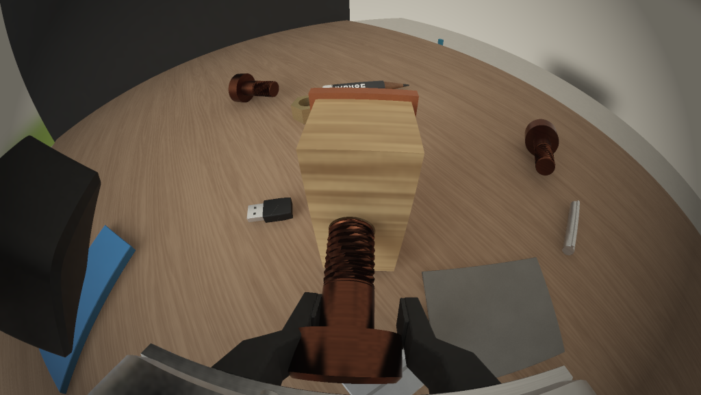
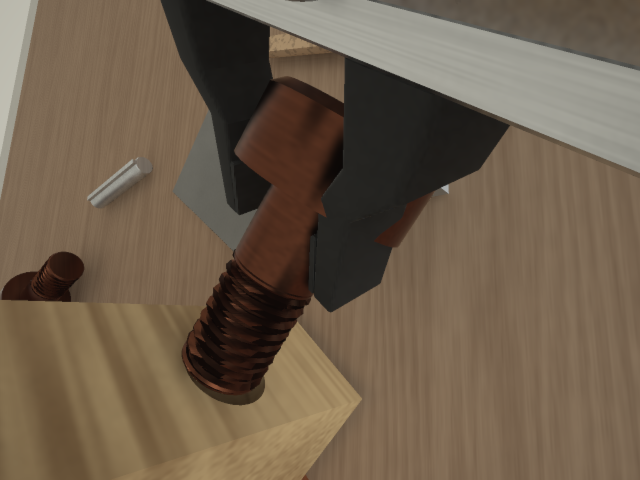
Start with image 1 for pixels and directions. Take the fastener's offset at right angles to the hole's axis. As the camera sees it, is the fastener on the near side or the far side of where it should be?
the near side
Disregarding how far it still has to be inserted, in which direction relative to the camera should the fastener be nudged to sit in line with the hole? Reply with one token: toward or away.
away
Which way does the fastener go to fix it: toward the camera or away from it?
Away from the camera, 2.7 mm.
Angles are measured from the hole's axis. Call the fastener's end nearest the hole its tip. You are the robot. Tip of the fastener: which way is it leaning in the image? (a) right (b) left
b
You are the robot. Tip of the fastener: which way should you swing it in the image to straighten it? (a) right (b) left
a
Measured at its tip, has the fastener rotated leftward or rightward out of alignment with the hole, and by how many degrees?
Leftward, 1.6°
